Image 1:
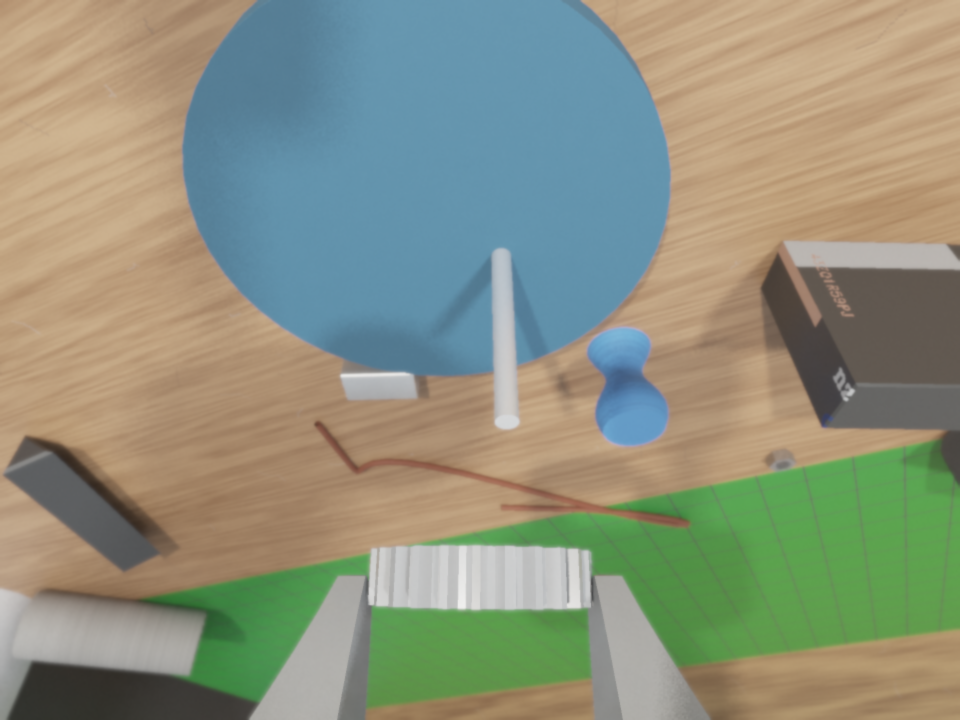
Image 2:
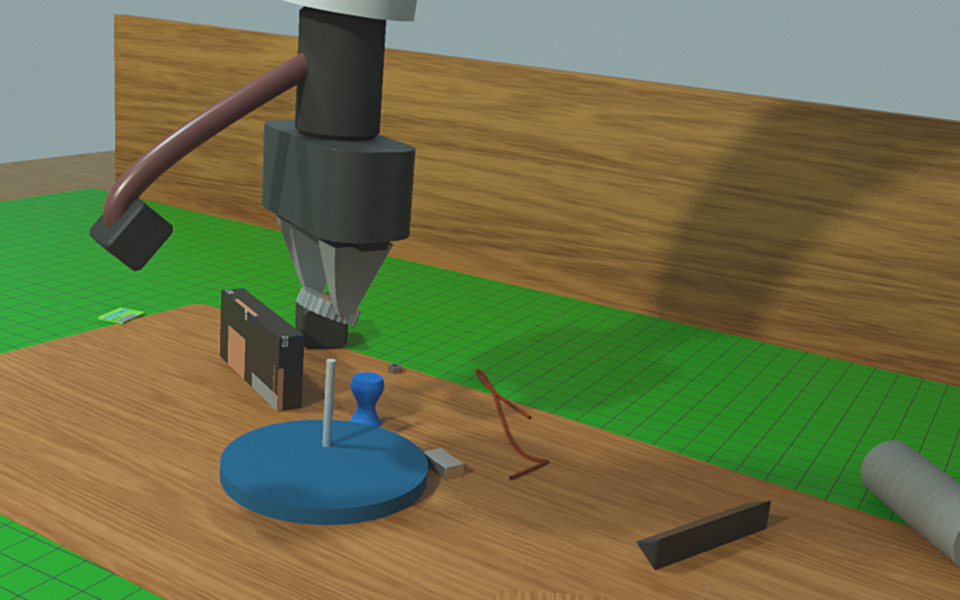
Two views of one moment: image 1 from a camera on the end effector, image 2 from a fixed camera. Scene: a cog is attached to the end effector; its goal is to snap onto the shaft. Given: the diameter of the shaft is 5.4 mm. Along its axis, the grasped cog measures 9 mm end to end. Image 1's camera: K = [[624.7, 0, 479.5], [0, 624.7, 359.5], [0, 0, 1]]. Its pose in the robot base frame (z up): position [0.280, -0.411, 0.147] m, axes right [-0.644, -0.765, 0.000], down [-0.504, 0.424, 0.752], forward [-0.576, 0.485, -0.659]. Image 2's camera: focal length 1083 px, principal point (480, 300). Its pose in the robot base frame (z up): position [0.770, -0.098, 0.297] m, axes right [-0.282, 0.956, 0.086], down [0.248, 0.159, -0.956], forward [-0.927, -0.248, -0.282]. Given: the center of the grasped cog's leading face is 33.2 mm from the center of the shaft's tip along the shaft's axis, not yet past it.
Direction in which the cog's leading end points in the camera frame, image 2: [-0.39, 0.92, 0.07]
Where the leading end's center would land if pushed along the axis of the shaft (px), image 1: (480, 400)
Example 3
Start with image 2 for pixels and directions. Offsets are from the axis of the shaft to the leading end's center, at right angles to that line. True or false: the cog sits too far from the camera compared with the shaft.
False
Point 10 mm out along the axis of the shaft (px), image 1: (508, 461)
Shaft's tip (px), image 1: (507, 422)
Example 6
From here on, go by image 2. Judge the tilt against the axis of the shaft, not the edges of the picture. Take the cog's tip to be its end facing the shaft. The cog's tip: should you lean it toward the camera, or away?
away
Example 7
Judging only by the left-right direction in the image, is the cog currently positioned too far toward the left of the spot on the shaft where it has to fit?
Yes
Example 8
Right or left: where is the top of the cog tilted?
right
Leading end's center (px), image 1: (480, 551)
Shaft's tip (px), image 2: (331, 360)
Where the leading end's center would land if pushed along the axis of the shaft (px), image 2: (323, 365)
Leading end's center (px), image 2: (326, 312)
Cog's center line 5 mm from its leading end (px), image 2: (329, 305)
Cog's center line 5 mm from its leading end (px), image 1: (480, 581)
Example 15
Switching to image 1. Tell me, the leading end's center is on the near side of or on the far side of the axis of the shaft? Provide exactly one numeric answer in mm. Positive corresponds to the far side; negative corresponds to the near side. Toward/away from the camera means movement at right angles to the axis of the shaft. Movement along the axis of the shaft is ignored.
-8.0
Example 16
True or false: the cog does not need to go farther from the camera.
False
